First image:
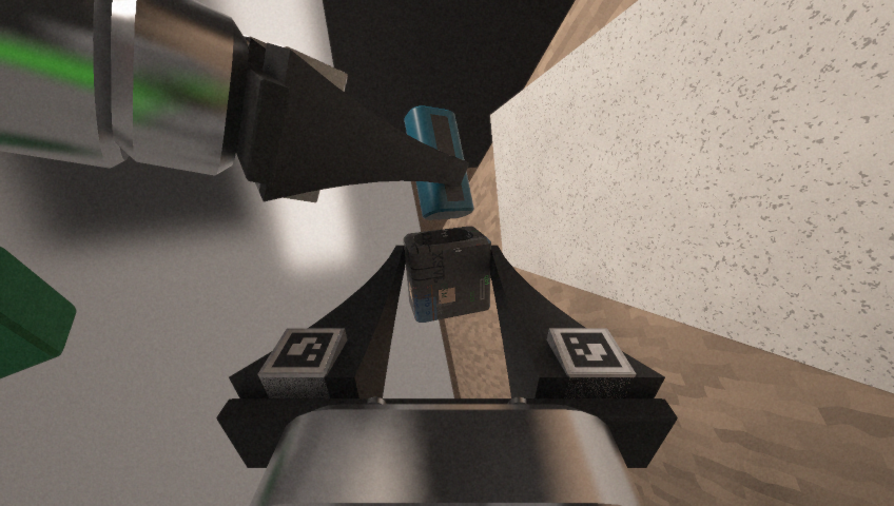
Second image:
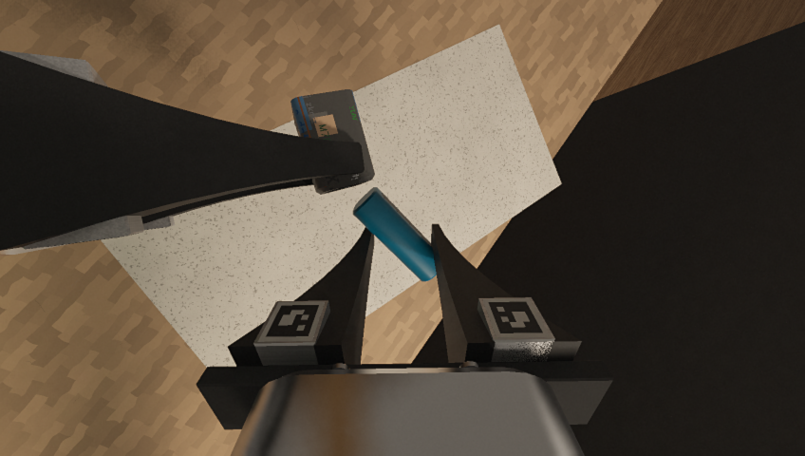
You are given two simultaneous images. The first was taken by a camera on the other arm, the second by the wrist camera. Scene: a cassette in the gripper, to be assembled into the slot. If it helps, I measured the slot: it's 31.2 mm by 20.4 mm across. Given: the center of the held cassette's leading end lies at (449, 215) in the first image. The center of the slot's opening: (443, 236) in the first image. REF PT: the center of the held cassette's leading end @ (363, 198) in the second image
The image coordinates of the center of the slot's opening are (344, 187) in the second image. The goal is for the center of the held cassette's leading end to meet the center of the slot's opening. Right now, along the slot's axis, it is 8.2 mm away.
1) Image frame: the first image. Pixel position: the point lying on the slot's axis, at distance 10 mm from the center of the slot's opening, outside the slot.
(442, 217)
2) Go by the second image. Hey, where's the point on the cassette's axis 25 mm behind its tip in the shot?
(394, 229)
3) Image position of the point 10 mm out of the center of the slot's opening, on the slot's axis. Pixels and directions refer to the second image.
(350, 206)
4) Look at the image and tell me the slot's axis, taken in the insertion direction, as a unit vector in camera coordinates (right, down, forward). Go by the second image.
[-0.25, -0.95, -0.16]
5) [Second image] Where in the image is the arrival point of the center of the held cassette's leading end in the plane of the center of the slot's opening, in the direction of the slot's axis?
(359, 184)
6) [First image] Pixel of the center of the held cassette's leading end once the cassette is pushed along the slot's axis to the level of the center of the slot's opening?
(449, 229)
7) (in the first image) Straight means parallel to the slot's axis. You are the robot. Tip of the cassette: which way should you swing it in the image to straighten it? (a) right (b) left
b
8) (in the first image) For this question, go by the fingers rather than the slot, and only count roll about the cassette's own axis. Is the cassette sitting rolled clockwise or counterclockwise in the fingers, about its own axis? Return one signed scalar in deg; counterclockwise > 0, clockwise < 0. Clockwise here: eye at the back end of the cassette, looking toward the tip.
-5.6
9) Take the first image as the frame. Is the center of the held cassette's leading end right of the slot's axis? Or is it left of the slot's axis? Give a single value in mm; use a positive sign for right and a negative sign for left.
+4
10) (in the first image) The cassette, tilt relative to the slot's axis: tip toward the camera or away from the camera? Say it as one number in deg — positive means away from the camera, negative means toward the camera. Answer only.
-28.2
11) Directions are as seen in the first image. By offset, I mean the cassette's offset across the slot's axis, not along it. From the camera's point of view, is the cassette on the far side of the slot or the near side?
The far side
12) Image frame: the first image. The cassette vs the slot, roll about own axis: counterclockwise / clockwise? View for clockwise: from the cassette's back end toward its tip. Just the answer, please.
Counterclockwise
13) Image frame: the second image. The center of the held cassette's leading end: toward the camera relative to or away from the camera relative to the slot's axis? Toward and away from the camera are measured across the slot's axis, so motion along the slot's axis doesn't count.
Away
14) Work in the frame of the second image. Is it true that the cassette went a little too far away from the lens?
Yes
